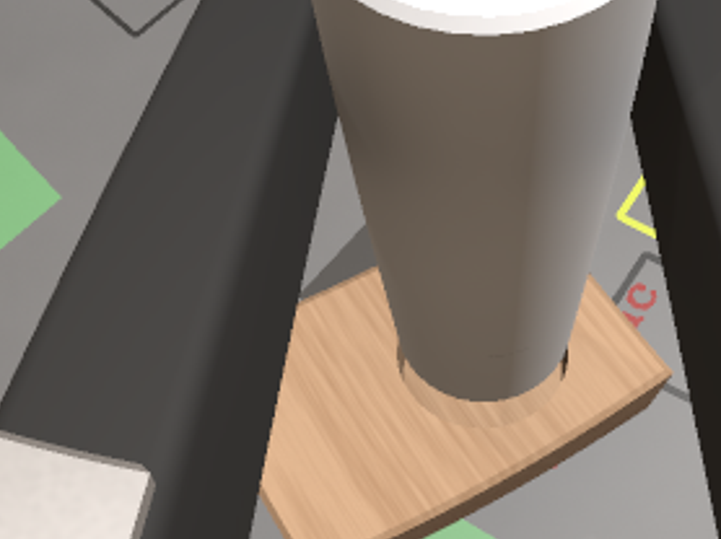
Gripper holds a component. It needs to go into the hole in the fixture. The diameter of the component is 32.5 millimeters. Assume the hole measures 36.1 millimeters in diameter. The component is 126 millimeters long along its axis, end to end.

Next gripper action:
It's lined up and straight, so push it straight in.
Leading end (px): (483, 324)
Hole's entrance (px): (482, 351)
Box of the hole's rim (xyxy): [397, 278, 568, 428]
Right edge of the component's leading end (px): (570, 322)
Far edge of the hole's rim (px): (482, 278)
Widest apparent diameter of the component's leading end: 172 px
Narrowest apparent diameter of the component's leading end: 150 px
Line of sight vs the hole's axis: 15°
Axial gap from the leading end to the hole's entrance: 2.5 cm
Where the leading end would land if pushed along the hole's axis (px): (483, 355)
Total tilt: 0°
